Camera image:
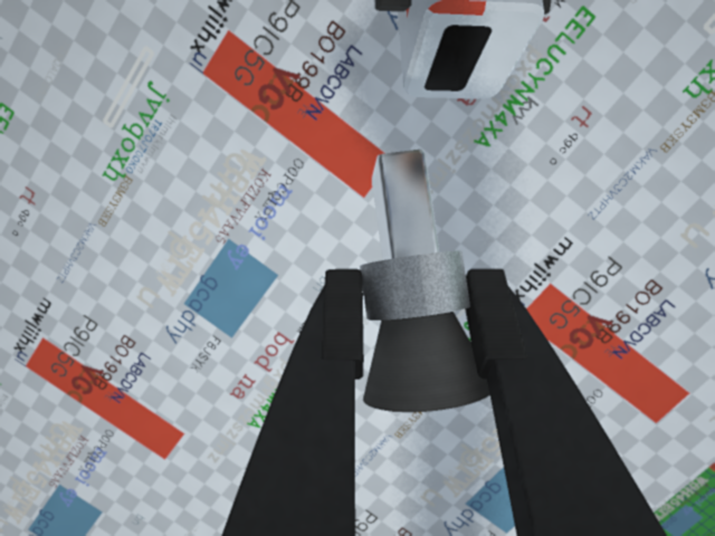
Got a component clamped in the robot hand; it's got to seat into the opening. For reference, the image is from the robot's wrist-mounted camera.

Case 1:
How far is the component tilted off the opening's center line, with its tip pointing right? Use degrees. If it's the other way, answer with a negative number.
-3

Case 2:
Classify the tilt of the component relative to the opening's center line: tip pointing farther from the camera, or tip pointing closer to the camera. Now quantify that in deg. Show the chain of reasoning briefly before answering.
If it were straight, the component would be seen about 61° from end-on
It's seen about 76° from end-on
Its back end leans 76 - 61 = 15° farther from the camera, so its tip points closer to the camera
Answer: 15° closer

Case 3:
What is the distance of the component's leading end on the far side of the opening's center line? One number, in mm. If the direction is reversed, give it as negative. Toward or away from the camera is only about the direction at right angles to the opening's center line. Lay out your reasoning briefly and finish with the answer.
Tip at [395, 164], opening at [455, 61]
Gap along the axis ≈ 33.0 mm
Pushed straight in, it lands at [388, 60]
Its miss has a component of 12.4 px closer to the camera
Scale that way ≈ 2.42 px/mm
Offset = 12.4 / 2.42 = 5.1 mm
Answer: -5.1

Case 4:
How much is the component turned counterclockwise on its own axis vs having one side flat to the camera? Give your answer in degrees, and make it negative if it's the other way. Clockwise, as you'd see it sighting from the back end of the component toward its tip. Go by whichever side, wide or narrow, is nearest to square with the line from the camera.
-8

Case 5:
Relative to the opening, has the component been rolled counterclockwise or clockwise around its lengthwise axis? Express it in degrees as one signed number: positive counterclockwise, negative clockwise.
5

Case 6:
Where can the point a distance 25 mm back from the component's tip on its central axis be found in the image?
[408, 258]

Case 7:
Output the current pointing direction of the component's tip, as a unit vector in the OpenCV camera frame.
[-0.13, -0.99, 0.04]
